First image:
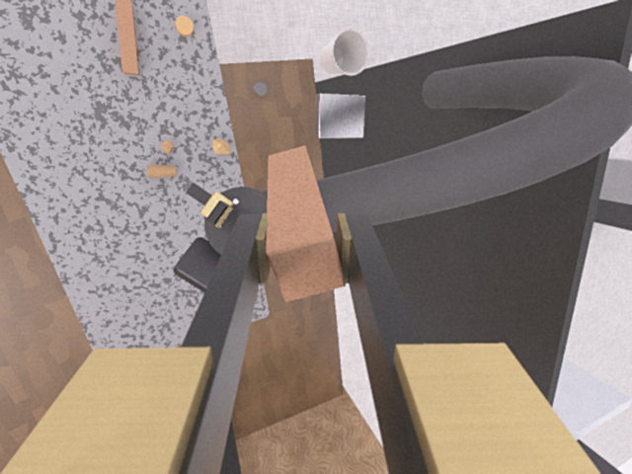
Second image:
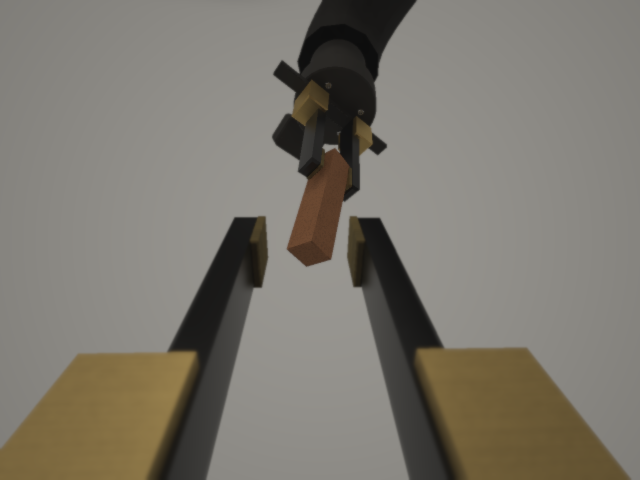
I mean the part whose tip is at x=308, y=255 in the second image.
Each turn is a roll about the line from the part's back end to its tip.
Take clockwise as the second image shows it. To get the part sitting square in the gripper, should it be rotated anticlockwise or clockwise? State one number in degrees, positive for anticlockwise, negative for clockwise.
15
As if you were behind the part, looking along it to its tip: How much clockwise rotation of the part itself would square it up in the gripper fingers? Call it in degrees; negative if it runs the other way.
15
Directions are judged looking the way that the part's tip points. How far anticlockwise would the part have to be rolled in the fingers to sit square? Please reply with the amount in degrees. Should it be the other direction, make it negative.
-15
